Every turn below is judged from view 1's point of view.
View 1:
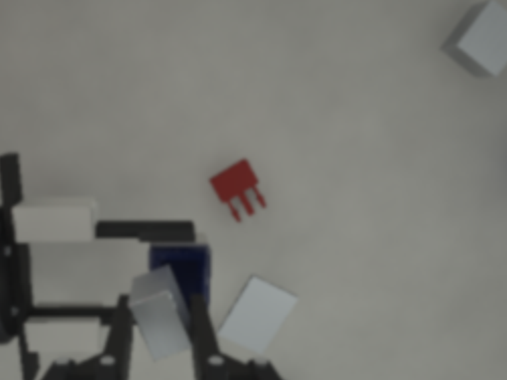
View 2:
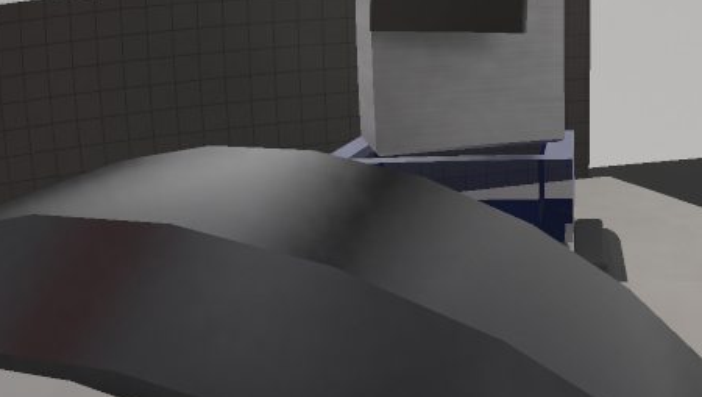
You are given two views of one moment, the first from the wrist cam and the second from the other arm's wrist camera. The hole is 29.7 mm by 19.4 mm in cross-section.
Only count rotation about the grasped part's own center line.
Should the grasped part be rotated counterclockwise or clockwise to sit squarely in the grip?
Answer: Clockwise
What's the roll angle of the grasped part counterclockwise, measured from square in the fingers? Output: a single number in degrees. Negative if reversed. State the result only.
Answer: 22
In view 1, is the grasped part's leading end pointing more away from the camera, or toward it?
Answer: Away
